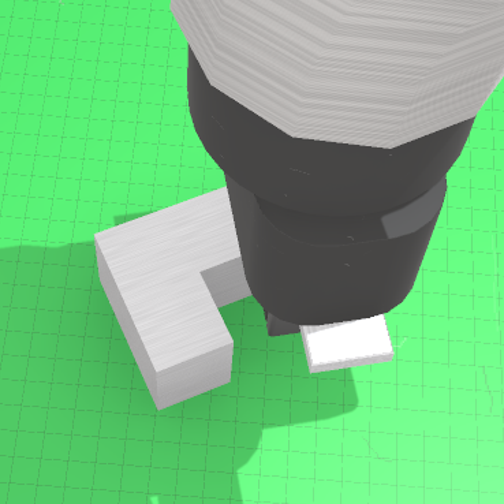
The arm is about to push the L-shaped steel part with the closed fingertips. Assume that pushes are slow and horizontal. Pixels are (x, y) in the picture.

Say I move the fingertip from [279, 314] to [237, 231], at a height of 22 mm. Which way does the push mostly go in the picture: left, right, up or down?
up

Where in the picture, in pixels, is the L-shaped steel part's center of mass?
[207, 273]

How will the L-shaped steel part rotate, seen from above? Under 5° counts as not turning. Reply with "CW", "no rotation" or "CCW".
CCW
